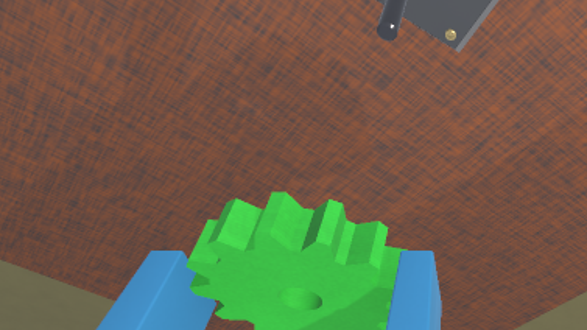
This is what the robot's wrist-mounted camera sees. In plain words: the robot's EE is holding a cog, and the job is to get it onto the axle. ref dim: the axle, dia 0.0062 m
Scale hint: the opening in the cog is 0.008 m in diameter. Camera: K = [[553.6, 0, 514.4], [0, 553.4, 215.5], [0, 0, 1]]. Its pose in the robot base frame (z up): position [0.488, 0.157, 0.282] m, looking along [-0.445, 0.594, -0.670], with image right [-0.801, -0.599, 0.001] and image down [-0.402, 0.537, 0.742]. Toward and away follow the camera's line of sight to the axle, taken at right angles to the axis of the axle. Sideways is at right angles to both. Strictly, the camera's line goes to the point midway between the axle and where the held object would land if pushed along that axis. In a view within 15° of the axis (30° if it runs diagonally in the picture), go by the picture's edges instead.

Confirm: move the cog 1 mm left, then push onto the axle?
No. That move goes the wrong way. Tilt the cog's rear end 3° toward the camera, pivoting on its leading end. Shift the cog 1 mm right. Then slide it straight on.

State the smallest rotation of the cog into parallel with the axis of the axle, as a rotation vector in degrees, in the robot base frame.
[3, 0, 0]

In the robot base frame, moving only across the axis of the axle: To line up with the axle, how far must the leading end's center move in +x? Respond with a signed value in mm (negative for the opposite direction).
-1

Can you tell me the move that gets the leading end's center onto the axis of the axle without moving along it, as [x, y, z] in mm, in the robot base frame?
[-1.2, 0.0, 0.0]

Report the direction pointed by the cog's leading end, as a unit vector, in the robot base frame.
[0.00, -0.05, -1.00]

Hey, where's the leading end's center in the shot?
(313, 259)

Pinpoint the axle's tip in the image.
(386, 33)

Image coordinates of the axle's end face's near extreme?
(388, 26)

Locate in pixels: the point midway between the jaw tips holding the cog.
(303, 279)

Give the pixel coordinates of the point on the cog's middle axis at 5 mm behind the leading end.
(306, 281)

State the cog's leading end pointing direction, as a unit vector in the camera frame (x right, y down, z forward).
[0.02, -0.77, 0.64]

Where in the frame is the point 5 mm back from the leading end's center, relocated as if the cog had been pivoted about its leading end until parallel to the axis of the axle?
(306, 280)

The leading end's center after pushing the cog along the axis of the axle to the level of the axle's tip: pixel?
(383, 31)

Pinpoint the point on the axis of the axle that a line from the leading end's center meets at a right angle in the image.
(318, 261)
